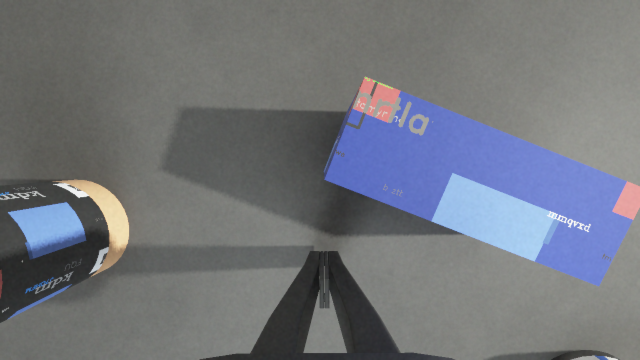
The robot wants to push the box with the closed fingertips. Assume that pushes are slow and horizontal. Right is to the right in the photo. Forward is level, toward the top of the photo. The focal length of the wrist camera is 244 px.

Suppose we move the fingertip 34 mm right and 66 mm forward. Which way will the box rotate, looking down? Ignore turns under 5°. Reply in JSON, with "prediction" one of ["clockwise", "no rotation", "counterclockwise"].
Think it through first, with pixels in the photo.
The push goes from (324, 262) to (380, 156).
In the photo, it goes mostly up.
The center of mass is at (442, 178). Projected to the push's height, it's at (424, 175).
The push's line passes left of the center of mass.
Pushing up, left of the center of mass, turns it clockwise.
Answer: {"prediction": "clockwise"}

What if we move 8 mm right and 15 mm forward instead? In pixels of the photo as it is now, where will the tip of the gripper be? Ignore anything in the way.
(337, 239)
